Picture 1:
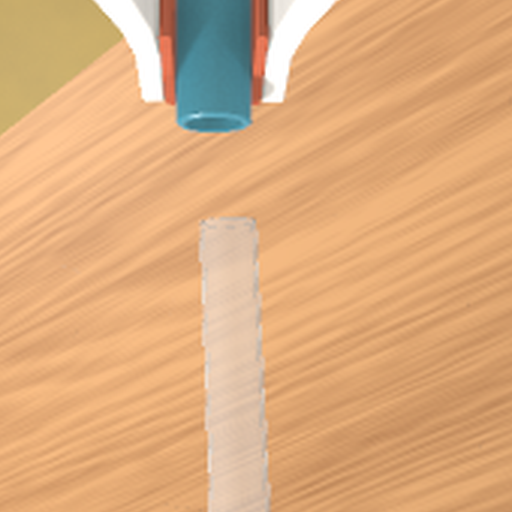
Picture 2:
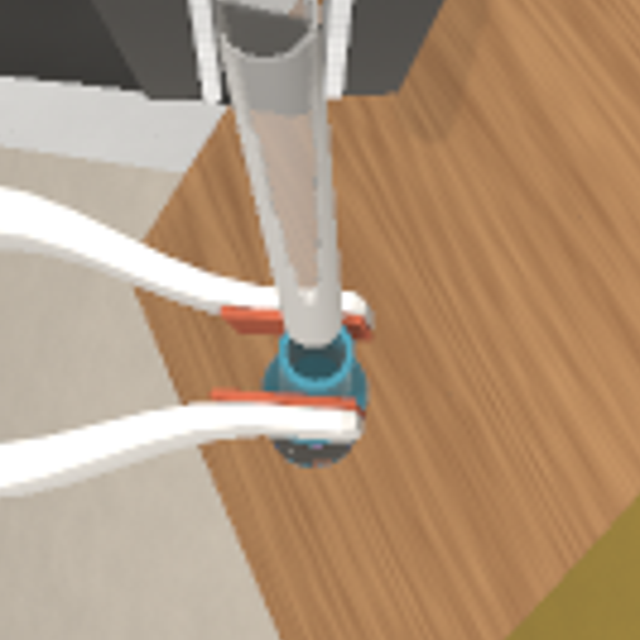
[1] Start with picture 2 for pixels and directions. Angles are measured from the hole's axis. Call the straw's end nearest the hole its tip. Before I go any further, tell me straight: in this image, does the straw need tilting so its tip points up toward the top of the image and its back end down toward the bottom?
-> Yes

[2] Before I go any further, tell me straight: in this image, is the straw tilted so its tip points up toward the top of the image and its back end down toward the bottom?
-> No

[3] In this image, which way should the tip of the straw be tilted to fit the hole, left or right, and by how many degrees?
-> Left, 2 degrees

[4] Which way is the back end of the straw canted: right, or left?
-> It's canted left.

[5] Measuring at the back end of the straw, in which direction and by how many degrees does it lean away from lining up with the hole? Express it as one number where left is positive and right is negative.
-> +2°

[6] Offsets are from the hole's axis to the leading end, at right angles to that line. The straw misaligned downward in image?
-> No

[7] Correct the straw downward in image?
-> Yes

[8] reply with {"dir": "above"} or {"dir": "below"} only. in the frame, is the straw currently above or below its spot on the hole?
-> {"dir": "above"}
